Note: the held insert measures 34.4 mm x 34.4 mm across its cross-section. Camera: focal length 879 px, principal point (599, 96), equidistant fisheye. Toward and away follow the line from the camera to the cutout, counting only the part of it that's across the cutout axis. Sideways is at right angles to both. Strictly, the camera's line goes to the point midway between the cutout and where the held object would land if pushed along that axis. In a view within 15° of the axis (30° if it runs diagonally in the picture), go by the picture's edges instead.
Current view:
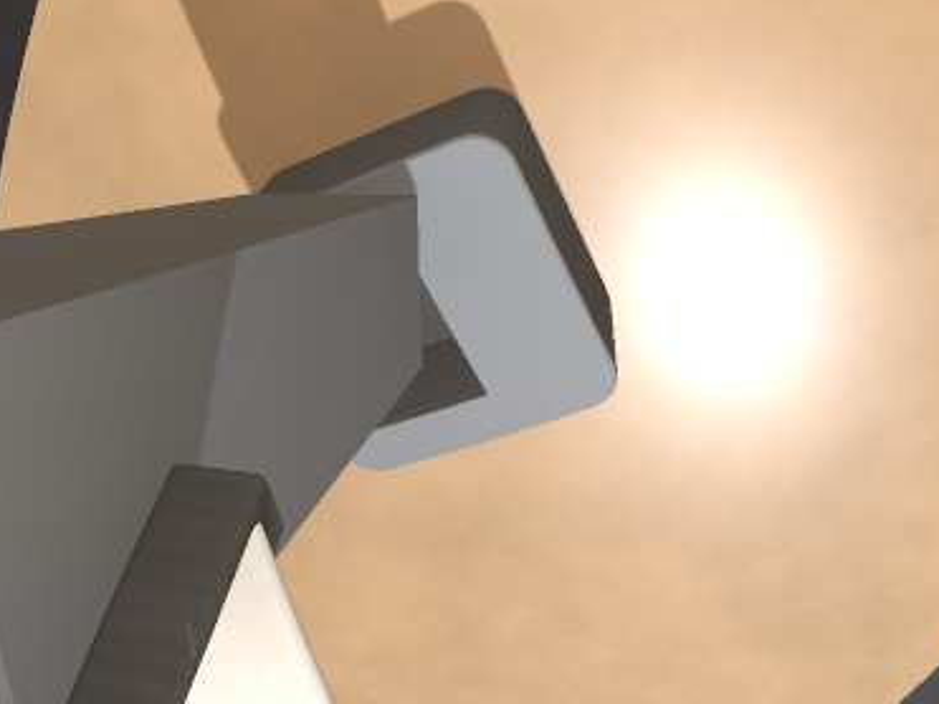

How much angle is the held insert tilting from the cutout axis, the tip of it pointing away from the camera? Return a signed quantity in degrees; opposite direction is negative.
+18
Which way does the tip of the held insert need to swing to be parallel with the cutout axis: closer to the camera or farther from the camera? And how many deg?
18° closer
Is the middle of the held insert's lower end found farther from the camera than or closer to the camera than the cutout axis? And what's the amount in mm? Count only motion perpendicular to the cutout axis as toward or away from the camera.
18.3 mm closer
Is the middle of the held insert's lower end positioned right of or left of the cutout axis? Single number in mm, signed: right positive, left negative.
-14.6
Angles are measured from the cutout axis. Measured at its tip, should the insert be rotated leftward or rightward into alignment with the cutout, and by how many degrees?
Leftward, 10°
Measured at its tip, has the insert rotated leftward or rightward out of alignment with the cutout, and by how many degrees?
Rightward, 10°
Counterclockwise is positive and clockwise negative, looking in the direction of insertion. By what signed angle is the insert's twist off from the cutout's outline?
-22°
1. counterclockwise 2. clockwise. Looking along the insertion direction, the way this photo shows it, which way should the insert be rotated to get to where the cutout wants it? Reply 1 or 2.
1
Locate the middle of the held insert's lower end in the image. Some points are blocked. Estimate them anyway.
(336, 279)
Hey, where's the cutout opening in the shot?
(381, 357)
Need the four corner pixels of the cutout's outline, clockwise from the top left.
(276, 316), (415, 266), (488, 394), (353, 436)
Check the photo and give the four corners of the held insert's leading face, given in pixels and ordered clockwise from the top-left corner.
(258, 196), (415, 198), (419, 362), (265, 355)
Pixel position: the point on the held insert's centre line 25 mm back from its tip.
(296, 301)
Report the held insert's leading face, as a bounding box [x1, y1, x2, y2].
[258, 196, 419, 362]
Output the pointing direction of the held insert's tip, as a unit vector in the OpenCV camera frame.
[-0.01, 0.05, 1.00]
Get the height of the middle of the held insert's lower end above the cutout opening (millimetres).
6.2
